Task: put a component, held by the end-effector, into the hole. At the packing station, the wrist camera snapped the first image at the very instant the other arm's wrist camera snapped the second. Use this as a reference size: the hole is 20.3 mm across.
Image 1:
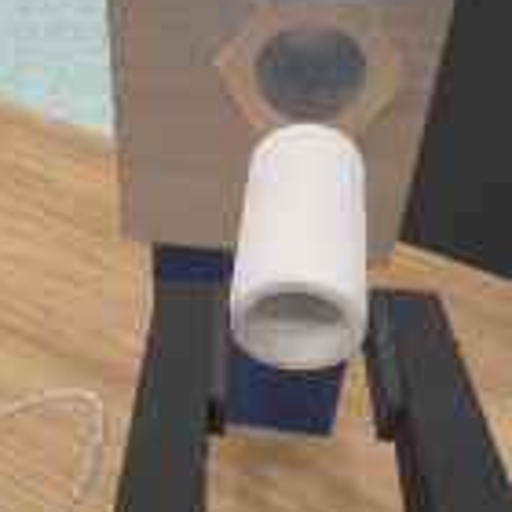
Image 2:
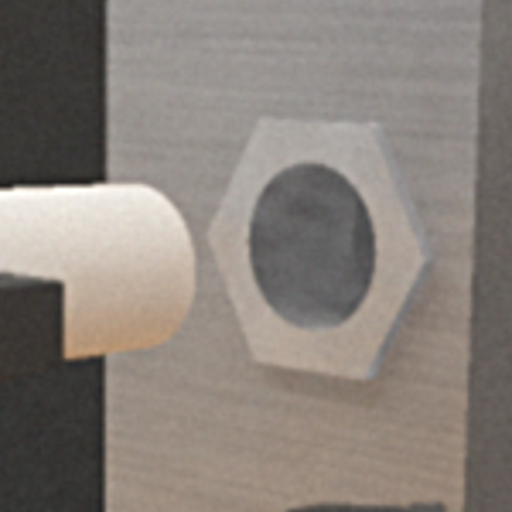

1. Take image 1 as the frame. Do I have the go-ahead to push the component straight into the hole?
Yes. It's lined up and straight, so push it straight in.
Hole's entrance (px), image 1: [310, 74]
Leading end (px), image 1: [306, 171]
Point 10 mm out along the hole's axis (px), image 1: [308, 104]
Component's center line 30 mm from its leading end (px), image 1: [296, 317]
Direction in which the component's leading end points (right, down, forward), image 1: [0.13, -0.64, 0.76]
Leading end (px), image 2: [136, 266]
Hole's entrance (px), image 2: [310, 247]
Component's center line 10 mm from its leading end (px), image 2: [63, 273]
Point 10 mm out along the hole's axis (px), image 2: [252, 252]
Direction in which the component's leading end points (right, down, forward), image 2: [0.58, -0.10, 0.81]
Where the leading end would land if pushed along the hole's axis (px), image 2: [313, 250]
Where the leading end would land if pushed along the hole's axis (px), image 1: [312, 76]

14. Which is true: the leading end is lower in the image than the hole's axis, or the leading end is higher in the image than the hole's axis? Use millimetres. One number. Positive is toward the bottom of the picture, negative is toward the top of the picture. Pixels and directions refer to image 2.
0.4

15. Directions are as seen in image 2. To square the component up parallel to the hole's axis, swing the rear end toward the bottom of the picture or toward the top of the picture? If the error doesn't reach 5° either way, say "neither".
neither

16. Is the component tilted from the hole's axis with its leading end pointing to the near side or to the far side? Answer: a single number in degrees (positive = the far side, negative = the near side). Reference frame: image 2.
0
